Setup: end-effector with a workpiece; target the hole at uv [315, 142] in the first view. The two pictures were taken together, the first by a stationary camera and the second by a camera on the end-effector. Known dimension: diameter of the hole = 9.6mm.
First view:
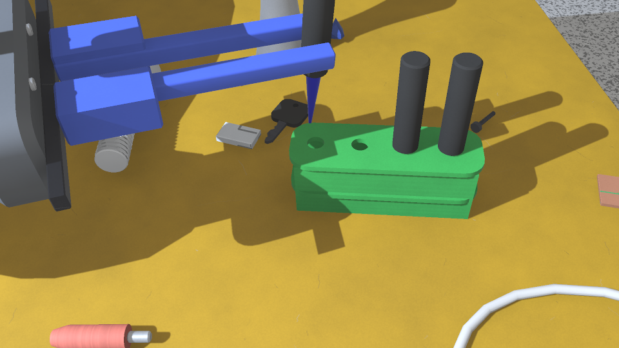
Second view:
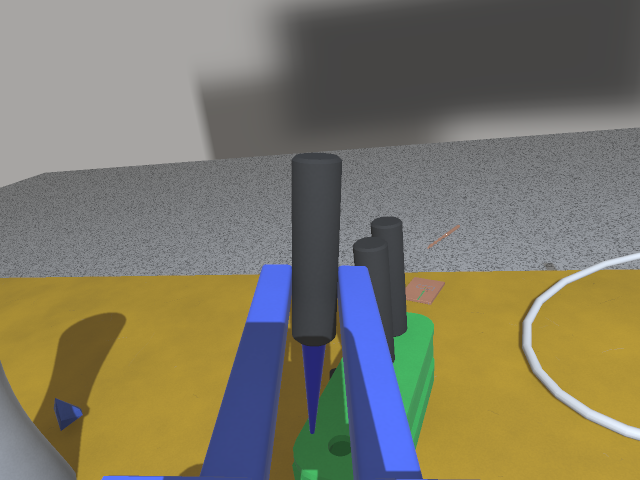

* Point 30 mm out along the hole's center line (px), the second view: (332, 378)
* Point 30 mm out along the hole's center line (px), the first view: (314, 100)
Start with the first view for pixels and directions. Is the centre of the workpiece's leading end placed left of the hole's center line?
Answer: Yes
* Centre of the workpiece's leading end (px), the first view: (310, 122)
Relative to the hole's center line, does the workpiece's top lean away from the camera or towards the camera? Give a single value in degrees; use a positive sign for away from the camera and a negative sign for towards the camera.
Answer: -7
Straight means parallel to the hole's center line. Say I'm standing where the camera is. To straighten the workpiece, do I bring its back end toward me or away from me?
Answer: Away
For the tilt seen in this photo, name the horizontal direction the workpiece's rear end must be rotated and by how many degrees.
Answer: Left, 4°
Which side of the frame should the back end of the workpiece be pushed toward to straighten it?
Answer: Left
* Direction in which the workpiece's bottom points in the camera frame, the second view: [-0.02, 0.94, 0.34]
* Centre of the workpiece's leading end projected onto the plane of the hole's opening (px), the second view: (314, 447)
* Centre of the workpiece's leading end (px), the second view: (312, 432)
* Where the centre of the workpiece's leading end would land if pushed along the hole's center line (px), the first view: (310, 131)
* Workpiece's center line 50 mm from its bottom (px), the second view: (314, 306)
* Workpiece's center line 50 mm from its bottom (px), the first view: (315, 53)
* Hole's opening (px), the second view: (341, 445)
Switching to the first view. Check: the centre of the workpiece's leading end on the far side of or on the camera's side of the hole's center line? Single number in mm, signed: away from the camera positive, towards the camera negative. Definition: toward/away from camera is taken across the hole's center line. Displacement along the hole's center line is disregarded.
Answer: 9.1
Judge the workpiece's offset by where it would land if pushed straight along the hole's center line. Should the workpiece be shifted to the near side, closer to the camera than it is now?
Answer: Yes
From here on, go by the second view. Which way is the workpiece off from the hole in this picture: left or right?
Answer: left
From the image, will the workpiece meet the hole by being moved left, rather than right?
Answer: No
